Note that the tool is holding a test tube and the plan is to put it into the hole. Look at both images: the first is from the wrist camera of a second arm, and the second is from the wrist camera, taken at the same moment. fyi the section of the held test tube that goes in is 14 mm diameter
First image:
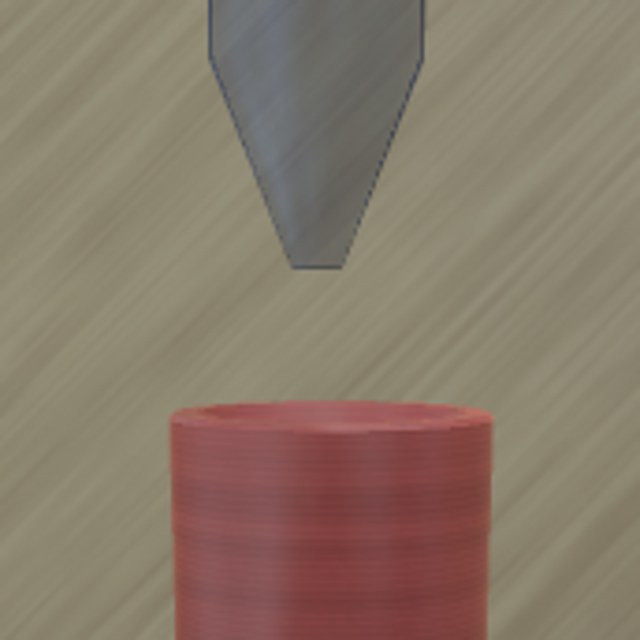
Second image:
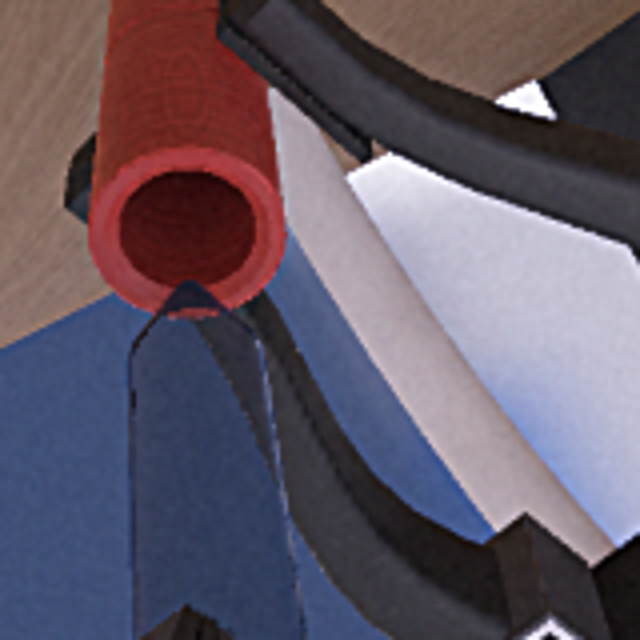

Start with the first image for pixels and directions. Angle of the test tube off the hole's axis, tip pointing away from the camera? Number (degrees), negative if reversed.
3
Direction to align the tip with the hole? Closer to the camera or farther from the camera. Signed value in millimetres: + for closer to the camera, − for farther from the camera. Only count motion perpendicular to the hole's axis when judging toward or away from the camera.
-1.1
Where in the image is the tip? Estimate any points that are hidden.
(316, 268)
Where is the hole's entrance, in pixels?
(331, 411)
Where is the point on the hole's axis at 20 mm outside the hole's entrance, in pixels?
(331, 98)
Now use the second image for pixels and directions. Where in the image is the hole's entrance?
(187, 237)
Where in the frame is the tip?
(189, 293)
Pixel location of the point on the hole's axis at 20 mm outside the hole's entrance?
(189, 337)
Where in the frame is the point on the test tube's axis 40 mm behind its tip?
(213, 561)
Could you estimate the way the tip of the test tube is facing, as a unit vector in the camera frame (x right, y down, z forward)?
[-0.07, -0.54, 0.84]
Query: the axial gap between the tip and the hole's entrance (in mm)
9.4 mm
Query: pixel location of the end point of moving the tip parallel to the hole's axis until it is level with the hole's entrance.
(188, 248)
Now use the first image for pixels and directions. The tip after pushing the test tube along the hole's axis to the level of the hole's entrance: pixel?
(317, 412)
